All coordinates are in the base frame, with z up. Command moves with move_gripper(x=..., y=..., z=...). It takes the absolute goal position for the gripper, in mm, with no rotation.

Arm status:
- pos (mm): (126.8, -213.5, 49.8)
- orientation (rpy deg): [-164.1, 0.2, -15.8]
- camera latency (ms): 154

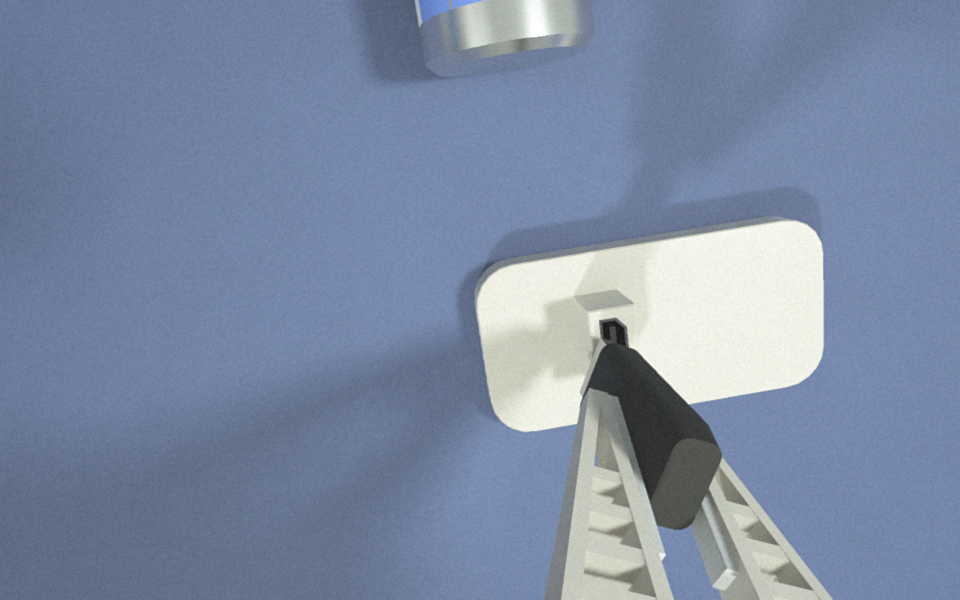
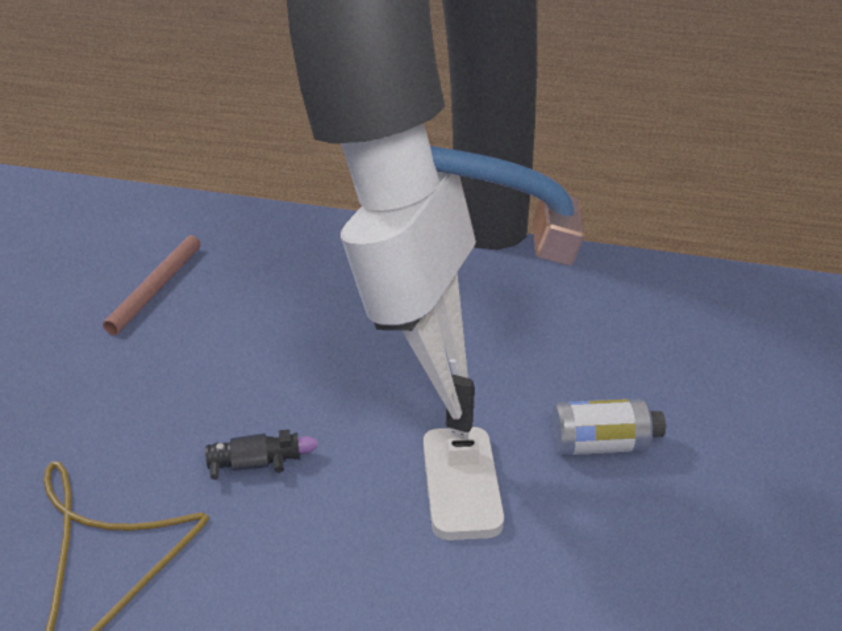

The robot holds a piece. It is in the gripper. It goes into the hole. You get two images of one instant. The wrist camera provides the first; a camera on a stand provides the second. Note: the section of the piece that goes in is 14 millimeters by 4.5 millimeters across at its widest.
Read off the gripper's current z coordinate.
49.8
